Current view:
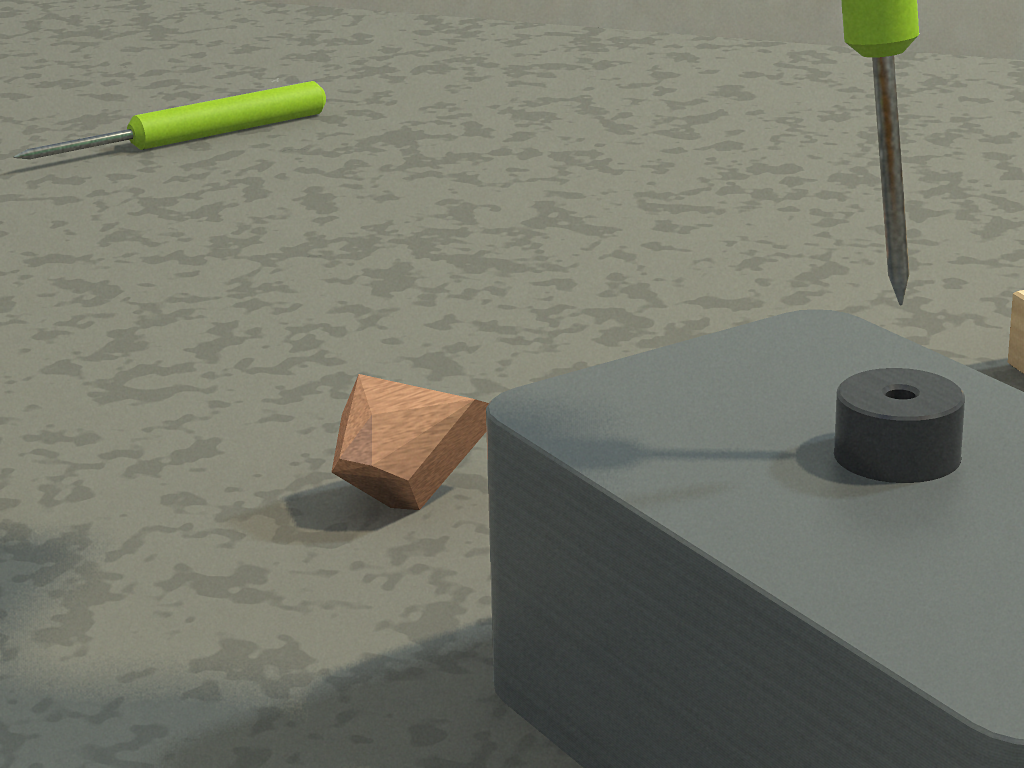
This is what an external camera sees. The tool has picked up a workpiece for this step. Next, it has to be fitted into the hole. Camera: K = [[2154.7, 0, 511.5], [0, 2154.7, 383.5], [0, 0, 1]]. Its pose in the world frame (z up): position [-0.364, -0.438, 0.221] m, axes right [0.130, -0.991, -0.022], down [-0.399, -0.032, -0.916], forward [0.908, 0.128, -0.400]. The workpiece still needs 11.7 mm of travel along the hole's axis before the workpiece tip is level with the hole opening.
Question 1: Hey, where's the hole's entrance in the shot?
[900, 391]

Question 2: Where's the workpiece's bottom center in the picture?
[900, 304]

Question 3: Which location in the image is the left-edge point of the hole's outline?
[885, 390]

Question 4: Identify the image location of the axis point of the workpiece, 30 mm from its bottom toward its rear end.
[884, 77]

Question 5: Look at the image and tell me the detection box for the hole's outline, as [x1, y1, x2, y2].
[885, 385, 915, 397]

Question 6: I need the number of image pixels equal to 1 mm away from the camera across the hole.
3.0

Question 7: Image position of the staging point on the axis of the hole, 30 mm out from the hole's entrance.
[912, 174]

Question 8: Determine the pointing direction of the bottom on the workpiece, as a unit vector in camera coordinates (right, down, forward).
[0.12, 0.95, 0.30]

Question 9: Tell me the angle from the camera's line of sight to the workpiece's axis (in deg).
74°

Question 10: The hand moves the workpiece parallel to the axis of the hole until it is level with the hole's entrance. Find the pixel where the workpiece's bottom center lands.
[896, 386]

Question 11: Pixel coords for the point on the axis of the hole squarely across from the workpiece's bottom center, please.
[905, 309]

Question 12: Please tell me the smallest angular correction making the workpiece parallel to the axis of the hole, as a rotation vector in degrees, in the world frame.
[7, -5, 0]

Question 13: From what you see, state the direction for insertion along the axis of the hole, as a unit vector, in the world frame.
[0.00, 0.00, -1.00]

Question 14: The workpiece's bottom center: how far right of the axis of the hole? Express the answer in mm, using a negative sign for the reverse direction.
-1

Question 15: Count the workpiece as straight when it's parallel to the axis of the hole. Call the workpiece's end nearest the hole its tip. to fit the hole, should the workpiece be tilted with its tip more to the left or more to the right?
left

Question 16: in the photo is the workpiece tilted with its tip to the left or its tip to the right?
right

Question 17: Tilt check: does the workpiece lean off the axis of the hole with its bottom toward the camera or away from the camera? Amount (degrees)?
toward, 5°

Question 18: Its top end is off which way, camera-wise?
Away from the camera.

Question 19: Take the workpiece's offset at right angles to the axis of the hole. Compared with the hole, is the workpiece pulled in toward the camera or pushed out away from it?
Pushed out

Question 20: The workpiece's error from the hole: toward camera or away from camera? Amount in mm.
Away from camera, 2 mm.
